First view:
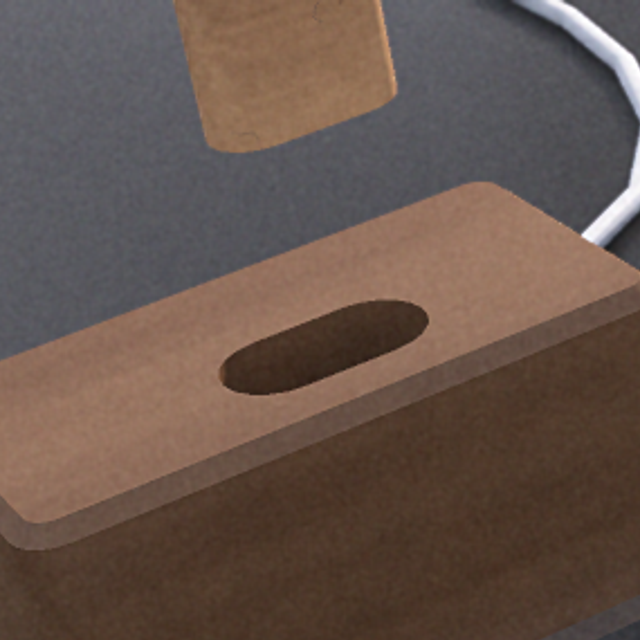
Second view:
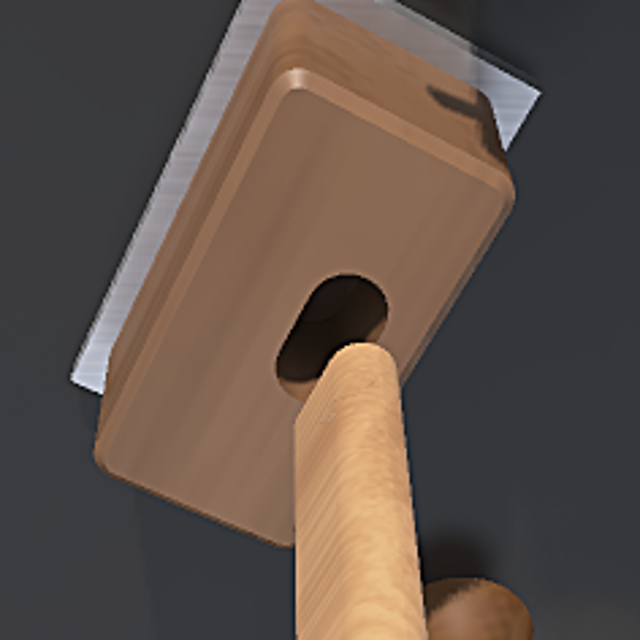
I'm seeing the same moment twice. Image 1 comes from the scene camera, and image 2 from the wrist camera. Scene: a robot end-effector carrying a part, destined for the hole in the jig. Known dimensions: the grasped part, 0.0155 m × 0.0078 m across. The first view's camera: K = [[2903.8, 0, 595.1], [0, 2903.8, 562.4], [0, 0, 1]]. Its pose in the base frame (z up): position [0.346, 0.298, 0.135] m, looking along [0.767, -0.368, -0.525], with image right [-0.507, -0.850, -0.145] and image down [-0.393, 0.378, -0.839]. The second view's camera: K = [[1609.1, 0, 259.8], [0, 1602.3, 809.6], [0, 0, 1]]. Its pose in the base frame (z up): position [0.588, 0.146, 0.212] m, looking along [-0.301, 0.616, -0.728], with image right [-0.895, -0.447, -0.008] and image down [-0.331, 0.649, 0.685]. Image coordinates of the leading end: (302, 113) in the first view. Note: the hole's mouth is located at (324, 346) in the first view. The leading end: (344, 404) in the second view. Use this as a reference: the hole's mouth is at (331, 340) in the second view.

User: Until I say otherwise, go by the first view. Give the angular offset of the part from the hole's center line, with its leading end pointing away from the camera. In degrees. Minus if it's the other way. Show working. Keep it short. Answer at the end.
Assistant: If it were straight, the part would be seen about 68° from end-on
It's seen about 68° from end-on
Its tail end leans 68 - 68 = 0°
Answer: 0
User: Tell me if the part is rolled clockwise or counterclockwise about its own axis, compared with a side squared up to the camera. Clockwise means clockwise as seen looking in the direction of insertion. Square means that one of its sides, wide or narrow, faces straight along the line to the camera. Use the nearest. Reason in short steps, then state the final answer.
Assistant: Across its leading end, its midline runs from (211, 146) to (390, 81)
Square to the camera, that would run from (203, 133) to (400, 93)
So it's rolled about 21° counterclockwise
Answer: counterclockwise
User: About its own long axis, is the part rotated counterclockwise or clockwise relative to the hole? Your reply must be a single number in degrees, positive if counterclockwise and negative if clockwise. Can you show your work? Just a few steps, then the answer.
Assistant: Across its leading end, its midline runs from (211, 146) to (390, 81)
Matched to the hole, that would run from (211, 146) to (390, 81)
So it's rolled about 0°
Answer: 0
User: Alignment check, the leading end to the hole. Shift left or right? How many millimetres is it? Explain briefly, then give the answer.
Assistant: Leading end at (302, 113), hole at (324, 346)
Gap along the axis ≈ 19.2 mm
Pushed straight in, it lands at (349, 335)
Its miss has a component of 27.5 px right
Scale that way ≈ 12.61 px/mm
Offset = 27.5 / 12.61 = 2.2 mm
Answer: 2.2 mm left
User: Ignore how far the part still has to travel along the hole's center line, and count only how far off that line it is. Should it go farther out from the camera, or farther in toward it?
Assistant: Farther in toward the camera, 0.9 mm.
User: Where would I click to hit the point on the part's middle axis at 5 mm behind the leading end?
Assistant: (288, 52)
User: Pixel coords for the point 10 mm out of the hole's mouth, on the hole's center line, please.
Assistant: (299, 232)
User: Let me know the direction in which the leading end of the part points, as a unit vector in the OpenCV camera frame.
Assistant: [0.15, 0.84, 0.53]
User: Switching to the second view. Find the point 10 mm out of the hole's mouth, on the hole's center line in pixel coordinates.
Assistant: (333, 381)
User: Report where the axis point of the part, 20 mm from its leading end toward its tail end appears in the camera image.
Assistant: (350, 501)
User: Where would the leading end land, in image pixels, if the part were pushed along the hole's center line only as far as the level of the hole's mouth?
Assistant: (339, 324)
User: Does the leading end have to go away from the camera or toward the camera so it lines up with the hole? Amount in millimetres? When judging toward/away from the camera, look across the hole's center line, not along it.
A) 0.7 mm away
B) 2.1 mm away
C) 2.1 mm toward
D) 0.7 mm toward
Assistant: B
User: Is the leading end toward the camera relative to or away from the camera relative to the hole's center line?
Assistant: toward
